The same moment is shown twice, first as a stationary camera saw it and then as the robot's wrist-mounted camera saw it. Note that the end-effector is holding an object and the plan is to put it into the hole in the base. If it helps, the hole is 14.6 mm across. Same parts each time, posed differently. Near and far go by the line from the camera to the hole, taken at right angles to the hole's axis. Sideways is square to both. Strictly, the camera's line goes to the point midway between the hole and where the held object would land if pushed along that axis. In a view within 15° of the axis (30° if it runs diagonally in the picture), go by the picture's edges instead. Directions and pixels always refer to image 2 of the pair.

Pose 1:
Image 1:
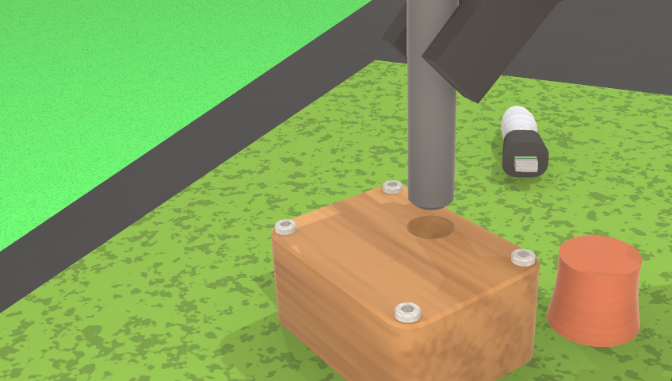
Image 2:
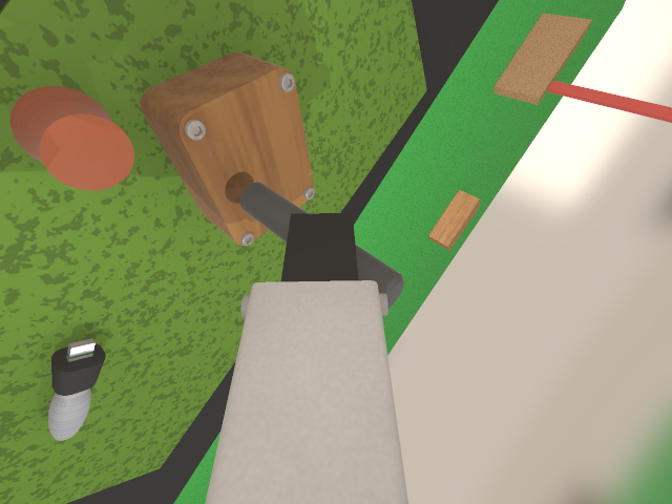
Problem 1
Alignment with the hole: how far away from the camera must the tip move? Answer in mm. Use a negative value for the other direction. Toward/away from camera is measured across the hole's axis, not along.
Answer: 0.0
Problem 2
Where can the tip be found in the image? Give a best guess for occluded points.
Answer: (251, 196)

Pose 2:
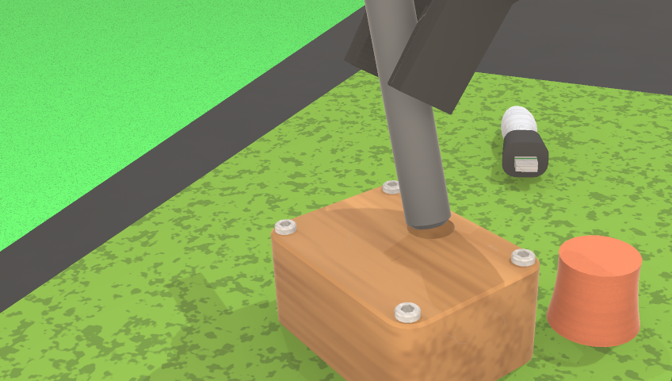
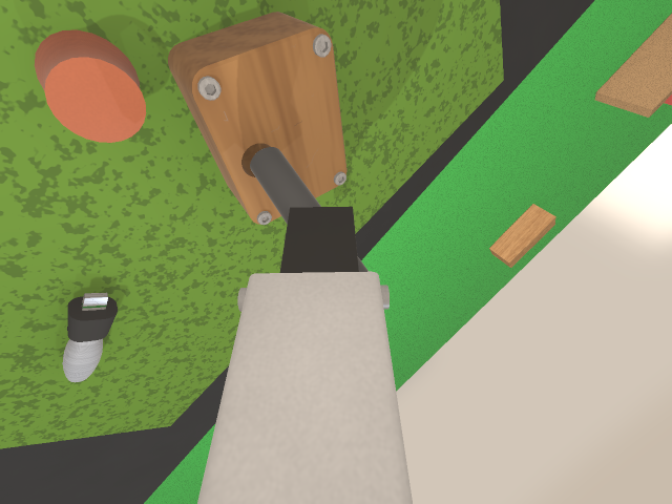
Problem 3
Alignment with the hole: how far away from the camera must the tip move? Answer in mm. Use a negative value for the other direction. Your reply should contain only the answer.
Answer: 0.7
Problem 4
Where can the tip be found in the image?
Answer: (264, 158)
